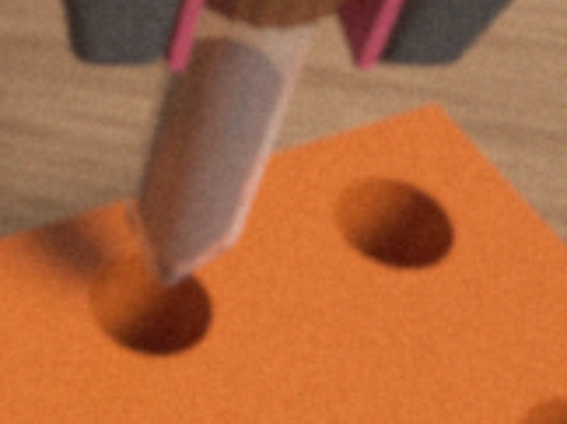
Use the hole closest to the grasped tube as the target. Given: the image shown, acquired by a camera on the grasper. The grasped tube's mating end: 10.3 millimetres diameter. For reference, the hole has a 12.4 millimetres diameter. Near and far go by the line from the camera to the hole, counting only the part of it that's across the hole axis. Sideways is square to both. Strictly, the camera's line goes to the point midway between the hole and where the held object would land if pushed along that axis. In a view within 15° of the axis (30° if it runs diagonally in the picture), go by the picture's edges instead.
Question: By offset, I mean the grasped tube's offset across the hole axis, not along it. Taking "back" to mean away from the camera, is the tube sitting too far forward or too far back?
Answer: too far forward
